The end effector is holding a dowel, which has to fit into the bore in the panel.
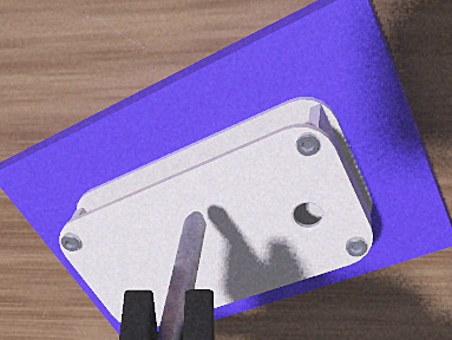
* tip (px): [196, 216]
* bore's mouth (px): [307, 216]
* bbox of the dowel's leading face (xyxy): [189, 211, 203, 222]
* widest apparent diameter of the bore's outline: 29 px
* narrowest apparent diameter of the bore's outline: 25 px
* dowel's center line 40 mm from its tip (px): [174, 320]
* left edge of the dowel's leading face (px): [189, 215]
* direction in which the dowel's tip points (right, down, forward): [0.09, -0.67, 0.73]
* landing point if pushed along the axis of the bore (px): [204, 193]
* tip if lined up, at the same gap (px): [305, 241]

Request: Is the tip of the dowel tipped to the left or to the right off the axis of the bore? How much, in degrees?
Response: left, 3.7 degrees

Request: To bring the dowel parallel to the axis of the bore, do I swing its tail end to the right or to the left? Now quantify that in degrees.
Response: left, 3.7 degrees
